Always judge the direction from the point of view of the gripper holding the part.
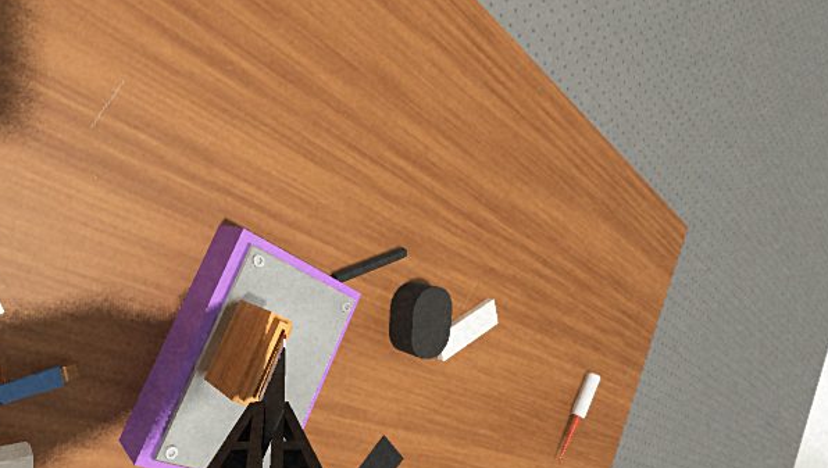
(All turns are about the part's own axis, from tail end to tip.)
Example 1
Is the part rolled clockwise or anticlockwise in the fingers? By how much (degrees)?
Clockwise, 20°
